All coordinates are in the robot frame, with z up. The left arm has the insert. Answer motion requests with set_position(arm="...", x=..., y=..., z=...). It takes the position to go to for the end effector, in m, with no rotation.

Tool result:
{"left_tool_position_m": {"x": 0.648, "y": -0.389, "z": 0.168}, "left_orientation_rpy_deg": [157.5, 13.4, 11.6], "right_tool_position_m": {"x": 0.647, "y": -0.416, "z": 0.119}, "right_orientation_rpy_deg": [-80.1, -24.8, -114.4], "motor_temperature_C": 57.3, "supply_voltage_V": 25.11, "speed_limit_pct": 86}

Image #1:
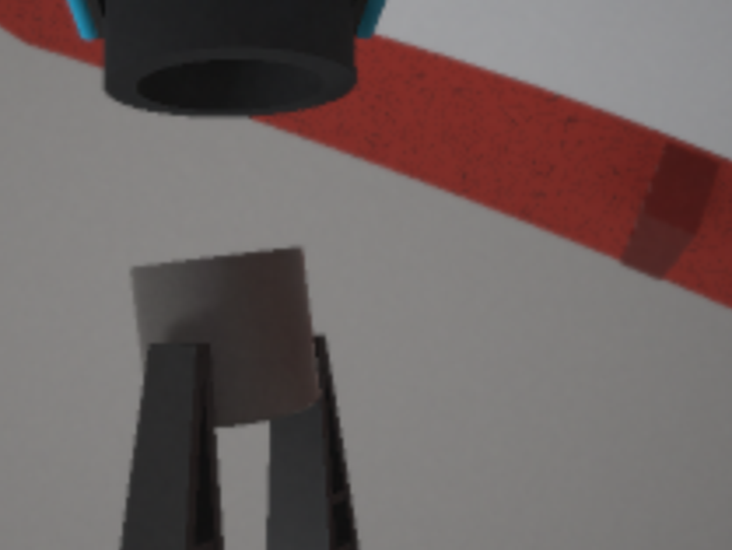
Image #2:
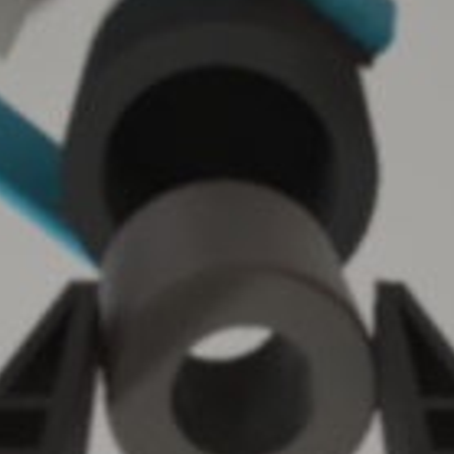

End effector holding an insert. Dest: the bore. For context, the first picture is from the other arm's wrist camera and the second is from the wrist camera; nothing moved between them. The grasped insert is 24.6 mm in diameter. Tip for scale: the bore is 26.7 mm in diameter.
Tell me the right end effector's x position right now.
0.647
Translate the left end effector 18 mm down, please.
set_position(arm="left", x=0.648, y=-0.389, z=0.150)
